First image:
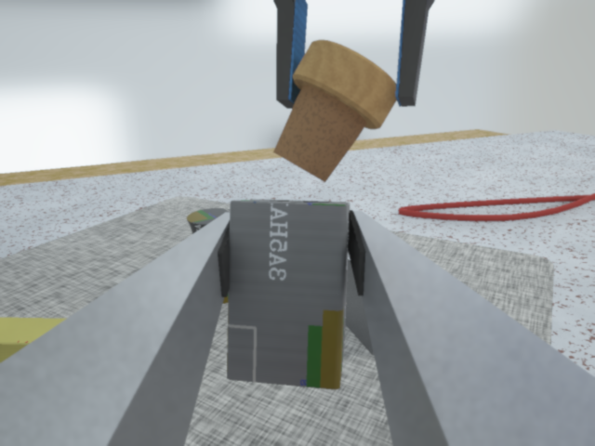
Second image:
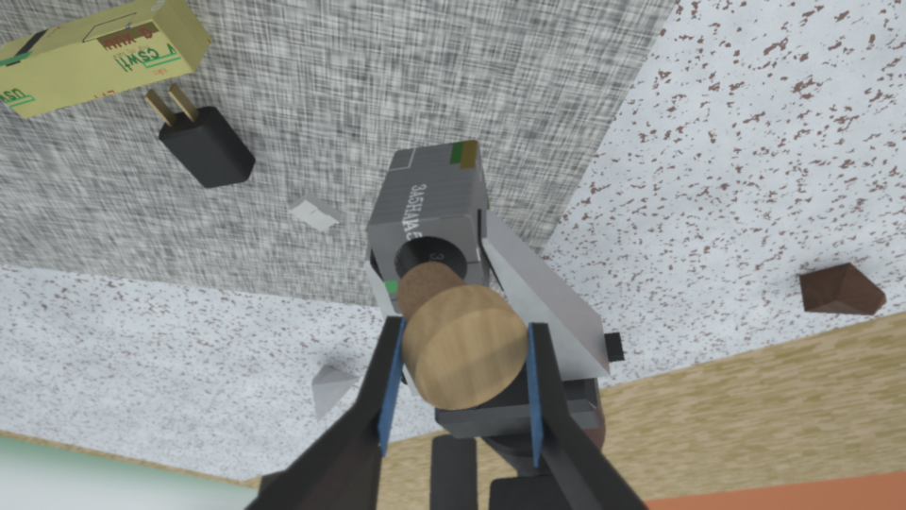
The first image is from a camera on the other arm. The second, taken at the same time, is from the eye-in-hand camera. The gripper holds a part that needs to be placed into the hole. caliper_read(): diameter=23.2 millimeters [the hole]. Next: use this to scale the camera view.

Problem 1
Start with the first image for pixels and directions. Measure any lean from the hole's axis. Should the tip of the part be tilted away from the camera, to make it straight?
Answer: No
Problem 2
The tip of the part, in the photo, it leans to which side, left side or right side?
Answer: left
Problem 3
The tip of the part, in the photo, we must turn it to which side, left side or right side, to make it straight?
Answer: right
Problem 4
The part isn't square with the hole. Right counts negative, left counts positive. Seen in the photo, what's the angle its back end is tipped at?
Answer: -28°
